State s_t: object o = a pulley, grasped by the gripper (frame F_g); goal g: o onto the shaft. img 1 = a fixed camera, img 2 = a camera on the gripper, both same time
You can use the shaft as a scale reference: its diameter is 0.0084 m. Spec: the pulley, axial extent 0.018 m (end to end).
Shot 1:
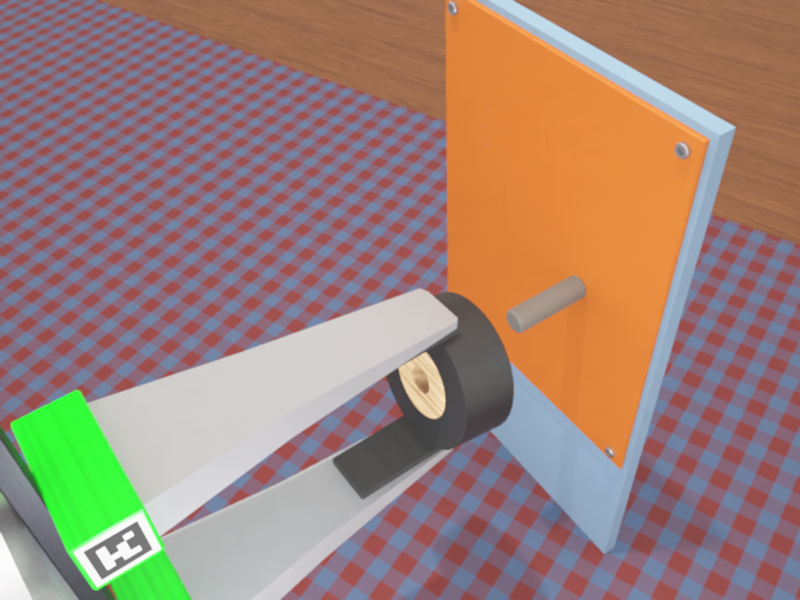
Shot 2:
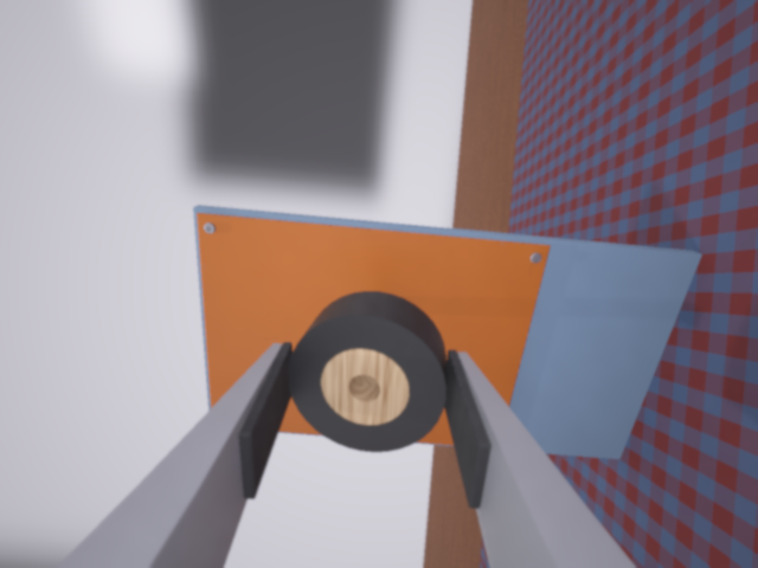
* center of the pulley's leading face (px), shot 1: [468, 359]
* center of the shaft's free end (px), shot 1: [513, 322]
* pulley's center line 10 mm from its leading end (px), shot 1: [442, 370]
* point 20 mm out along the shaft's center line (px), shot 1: [463, 350]
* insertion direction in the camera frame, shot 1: [0.83, -0.43, 0.36]
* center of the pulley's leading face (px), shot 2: [375, 355]
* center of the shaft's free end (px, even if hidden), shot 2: [375, 334]
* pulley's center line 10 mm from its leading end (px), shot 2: [369, 372]
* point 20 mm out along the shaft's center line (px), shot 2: [374, 363]
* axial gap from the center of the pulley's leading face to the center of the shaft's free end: 2.09 cm
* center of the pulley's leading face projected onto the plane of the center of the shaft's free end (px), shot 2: [376, 325]
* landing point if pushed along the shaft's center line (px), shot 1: [520, 329]

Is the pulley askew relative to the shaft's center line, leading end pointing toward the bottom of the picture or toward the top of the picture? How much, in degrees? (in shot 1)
5° down

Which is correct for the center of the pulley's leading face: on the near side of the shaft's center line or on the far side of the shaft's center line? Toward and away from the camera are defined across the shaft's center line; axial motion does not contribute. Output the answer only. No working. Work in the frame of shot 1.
near side

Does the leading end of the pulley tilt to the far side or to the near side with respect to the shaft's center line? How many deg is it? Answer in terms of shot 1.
7° to the far side

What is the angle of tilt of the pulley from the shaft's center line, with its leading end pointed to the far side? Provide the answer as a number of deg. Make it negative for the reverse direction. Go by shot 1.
+7
